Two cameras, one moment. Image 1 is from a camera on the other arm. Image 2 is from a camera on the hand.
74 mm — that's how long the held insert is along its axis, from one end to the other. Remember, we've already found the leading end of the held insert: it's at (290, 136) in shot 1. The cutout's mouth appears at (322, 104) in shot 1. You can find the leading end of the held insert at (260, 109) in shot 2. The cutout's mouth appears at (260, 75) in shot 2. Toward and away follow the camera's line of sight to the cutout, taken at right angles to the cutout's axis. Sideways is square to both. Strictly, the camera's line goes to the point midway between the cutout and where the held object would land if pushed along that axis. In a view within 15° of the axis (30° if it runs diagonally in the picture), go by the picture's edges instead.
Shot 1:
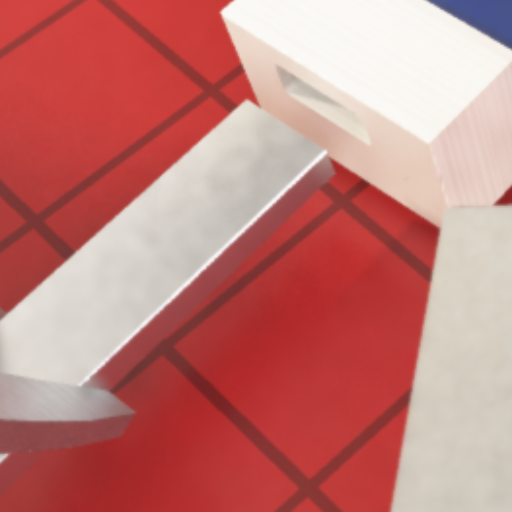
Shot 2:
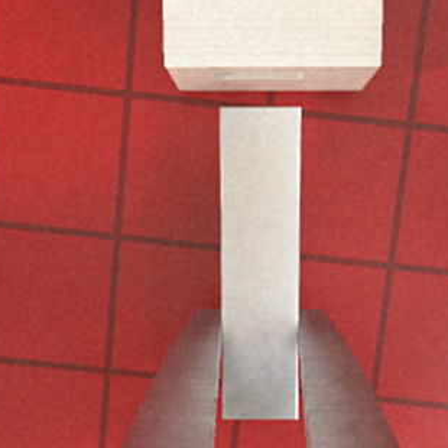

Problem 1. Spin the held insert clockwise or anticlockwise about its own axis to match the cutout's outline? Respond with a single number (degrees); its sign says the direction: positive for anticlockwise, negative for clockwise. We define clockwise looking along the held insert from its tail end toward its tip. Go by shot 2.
0
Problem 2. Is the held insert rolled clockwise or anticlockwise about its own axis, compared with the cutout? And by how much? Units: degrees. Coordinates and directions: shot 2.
0°
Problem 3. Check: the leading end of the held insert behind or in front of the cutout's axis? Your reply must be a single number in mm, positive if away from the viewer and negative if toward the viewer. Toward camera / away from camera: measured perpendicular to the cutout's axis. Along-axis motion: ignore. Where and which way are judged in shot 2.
1
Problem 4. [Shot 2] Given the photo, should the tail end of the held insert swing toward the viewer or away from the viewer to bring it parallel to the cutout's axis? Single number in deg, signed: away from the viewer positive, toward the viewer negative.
0
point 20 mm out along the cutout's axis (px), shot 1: (233, 186)
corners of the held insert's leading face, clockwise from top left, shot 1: (245, 98), (326, 151), (336, 174), (255, 122)
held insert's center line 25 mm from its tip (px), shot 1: (175, 243)
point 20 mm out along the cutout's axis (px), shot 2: (260, 163)
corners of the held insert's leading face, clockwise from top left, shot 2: (219, 107), (300, 107), (299, 111), (221, 111)
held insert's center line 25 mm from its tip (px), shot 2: (260, 217)
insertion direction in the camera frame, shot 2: [0.00, -0.99, -0.16]
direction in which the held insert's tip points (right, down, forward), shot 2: [0.00, -0.99, -0.16]
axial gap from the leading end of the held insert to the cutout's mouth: 8 mm
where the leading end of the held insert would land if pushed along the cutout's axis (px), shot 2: (260, 76)
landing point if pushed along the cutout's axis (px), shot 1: (323, 106)
